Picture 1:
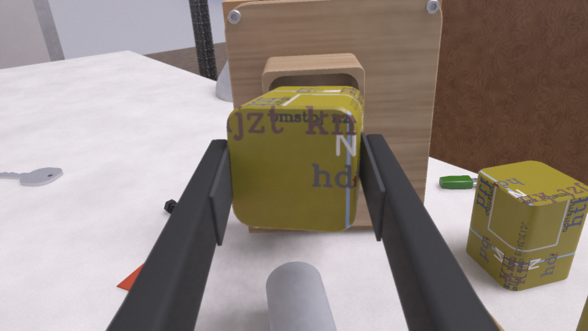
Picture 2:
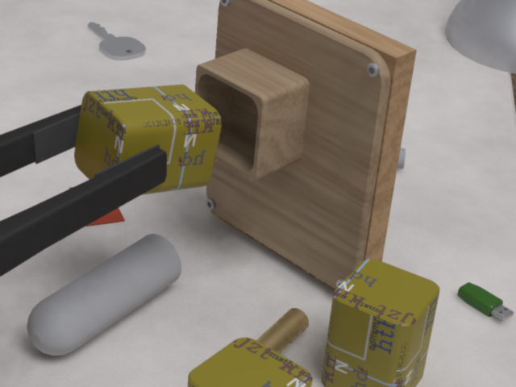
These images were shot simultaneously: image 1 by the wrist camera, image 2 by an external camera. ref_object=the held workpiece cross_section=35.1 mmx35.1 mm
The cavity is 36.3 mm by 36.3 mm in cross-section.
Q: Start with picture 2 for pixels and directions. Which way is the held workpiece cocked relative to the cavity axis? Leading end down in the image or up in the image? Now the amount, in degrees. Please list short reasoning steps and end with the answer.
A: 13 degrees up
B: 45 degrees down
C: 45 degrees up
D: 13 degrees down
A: Leading end at [194, 135]
30 mm back along its center line: [132, 141]
If it were straight, that would be at [139, 157]
The difference has a component of 17.3 px up in the image
At about 2.48 px/mm, that's 17.3 / 2.48 = 7.0 mm
Its rear end leans asin(7.0 / 30) = 13° that way, so its leading end points down in the image
=> D

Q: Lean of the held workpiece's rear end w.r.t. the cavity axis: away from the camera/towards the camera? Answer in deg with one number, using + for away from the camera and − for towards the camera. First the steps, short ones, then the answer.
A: Leading end at [194, 135]
30 mm back along its center line: [132, 141]
If it were straight, that would be at [139, 157]
The difference has a component of 2.3 px away from the camera
At about 1.42 px/mm, that's 2.3 / 1.42 = 1.6 mm
Its rear end leans asin(1.6 / 30) = 3° that way, so its leading end points towards the camera
=> 3
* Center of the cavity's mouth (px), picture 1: [314, 118]
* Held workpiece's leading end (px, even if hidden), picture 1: [315, 133]
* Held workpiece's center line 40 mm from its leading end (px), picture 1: [294, 165]
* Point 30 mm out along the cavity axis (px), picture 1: [317, 146]
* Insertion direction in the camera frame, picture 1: [0.00, -0.43, 0.90]
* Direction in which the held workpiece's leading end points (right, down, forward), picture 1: [0.20, -0.29, 0.94]
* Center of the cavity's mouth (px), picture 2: [225, 123]
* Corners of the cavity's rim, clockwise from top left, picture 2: [199, 69], [259, 101], [252, 176], [195, 143]
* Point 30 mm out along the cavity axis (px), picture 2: [173, 144]
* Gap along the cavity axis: 18.4 mm
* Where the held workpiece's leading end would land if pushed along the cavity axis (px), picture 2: [225, 122]
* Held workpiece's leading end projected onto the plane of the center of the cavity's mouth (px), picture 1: [313, 117]
